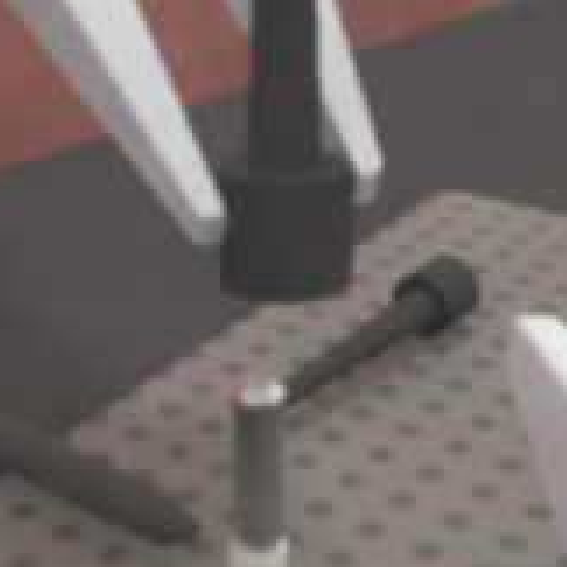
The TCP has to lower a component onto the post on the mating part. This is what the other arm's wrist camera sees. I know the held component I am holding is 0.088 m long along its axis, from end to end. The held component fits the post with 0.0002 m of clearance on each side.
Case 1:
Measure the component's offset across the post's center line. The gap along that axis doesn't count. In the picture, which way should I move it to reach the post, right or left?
left
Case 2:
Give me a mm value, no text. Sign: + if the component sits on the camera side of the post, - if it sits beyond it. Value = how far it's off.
11.4
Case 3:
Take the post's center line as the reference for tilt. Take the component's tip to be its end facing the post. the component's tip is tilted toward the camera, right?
yes
